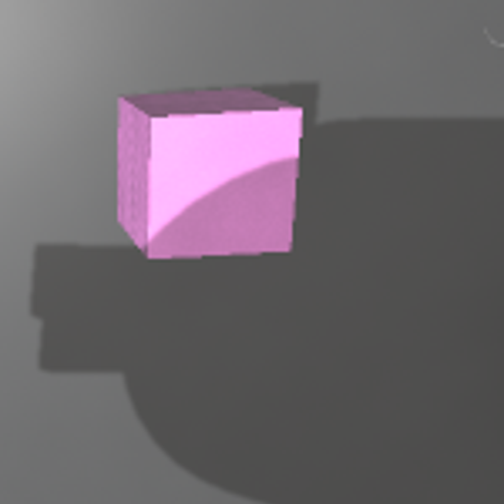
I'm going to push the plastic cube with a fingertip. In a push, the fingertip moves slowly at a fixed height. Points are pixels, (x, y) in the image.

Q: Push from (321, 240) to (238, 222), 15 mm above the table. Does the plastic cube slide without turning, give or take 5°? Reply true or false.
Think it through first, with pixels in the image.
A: In the image, it goes mostly left.
The center of mass is at (200, 169).
The push's line passes below the center of mass.
Pushing left, below the center of mass, turns it clockwise.
Answer: false
